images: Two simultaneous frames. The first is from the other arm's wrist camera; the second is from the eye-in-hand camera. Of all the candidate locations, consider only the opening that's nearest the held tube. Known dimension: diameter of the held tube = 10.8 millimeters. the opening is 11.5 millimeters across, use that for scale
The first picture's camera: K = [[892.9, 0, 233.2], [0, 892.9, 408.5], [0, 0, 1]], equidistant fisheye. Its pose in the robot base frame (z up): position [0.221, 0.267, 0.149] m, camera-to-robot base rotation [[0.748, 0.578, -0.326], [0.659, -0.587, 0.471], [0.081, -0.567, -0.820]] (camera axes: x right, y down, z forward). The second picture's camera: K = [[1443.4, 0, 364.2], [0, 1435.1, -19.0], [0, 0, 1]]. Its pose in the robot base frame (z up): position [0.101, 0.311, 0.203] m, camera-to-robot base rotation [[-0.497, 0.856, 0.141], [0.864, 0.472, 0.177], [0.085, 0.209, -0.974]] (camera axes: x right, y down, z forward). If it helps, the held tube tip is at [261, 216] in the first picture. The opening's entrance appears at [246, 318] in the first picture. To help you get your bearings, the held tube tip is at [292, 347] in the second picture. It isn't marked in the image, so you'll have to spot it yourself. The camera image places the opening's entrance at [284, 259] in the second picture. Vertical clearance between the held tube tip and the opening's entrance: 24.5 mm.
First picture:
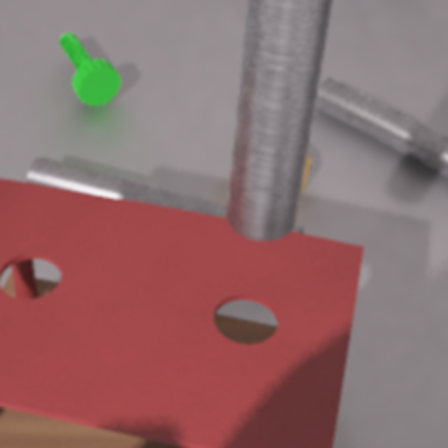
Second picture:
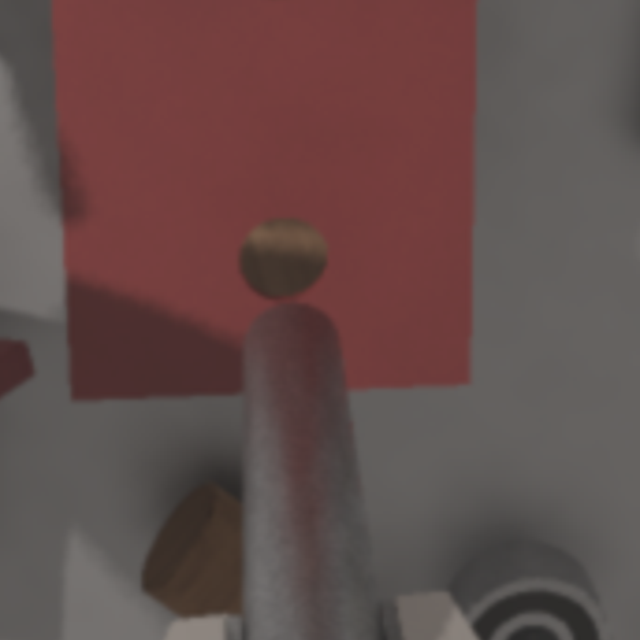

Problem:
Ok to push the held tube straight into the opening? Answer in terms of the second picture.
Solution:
Yes. It's lined up and straight, so guide it straight in.
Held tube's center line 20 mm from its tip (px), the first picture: [274, 114]
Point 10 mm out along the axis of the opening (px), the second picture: [286, 292]
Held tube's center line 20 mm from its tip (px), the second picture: [298, 439]
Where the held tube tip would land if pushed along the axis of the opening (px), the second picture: [285, 259]
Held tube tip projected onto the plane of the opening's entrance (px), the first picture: [246, 318]
